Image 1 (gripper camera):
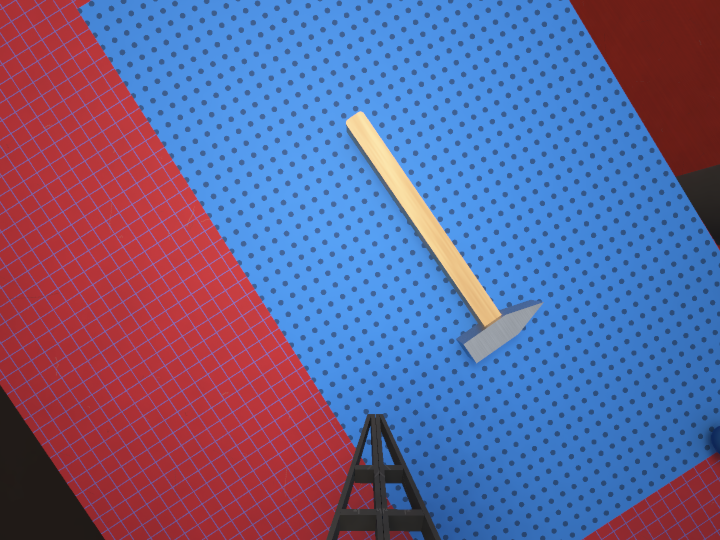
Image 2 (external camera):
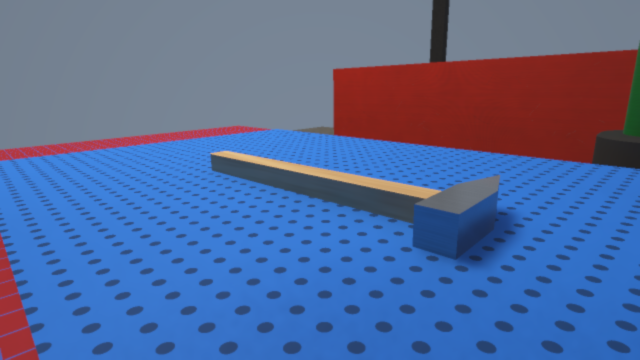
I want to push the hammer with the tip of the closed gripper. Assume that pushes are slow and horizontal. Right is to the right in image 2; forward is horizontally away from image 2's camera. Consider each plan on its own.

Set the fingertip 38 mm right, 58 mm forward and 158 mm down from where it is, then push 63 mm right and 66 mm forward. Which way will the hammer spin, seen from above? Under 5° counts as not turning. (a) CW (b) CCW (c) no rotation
a

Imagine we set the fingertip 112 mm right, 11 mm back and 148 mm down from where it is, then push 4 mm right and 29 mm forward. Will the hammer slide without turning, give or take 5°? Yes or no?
Yes

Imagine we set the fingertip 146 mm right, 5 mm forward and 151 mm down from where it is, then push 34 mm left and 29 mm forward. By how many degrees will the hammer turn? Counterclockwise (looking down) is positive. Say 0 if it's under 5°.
0

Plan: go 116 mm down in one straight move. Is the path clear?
Yes.

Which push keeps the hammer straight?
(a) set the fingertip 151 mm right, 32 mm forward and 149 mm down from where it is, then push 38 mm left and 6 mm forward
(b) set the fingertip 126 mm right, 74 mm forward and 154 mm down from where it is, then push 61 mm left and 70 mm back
(a)

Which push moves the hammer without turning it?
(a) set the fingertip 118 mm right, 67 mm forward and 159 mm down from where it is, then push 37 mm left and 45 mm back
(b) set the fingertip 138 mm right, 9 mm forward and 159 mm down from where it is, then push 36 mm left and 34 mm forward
(b)
